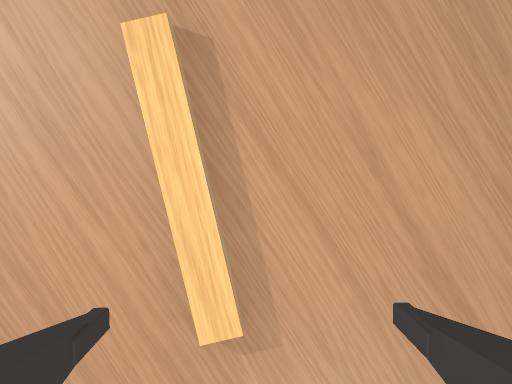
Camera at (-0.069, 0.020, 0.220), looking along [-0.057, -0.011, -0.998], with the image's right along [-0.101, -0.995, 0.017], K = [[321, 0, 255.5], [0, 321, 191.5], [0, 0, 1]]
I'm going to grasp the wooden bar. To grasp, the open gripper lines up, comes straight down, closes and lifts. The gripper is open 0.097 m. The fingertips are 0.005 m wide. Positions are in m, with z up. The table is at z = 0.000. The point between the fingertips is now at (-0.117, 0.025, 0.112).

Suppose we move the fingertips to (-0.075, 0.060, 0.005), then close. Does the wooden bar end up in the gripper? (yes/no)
yes

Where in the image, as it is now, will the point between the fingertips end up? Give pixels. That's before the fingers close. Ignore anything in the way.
(192, 189)

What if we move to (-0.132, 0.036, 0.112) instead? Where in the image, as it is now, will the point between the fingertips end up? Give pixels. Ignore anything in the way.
(223, 360)

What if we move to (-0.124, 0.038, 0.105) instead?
(218, 328)
